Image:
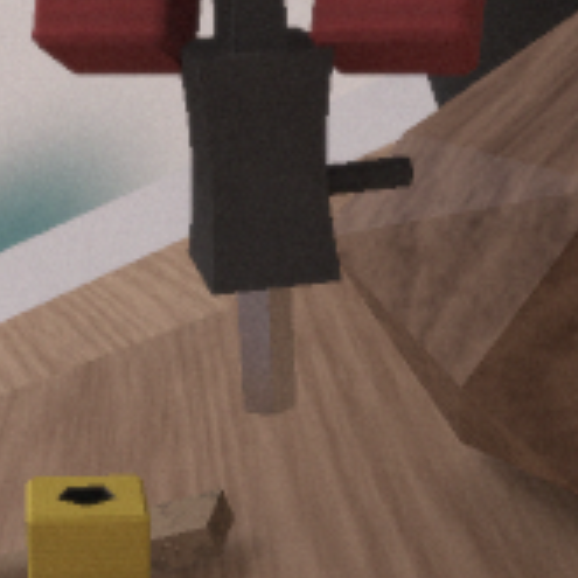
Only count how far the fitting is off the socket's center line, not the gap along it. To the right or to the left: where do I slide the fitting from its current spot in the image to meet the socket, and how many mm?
To the left, 12.5 mm
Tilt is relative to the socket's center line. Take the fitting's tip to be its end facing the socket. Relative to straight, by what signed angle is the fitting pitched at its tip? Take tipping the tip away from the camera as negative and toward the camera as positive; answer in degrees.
-4°
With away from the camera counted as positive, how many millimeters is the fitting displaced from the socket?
-2.3 mm
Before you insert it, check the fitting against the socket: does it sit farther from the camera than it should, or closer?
Closer
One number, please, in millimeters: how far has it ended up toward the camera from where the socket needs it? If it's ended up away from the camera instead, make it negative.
+2.3 mm
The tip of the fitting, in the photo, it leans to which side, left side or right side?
right
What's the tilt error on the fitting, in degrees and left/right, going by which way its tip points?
4° right
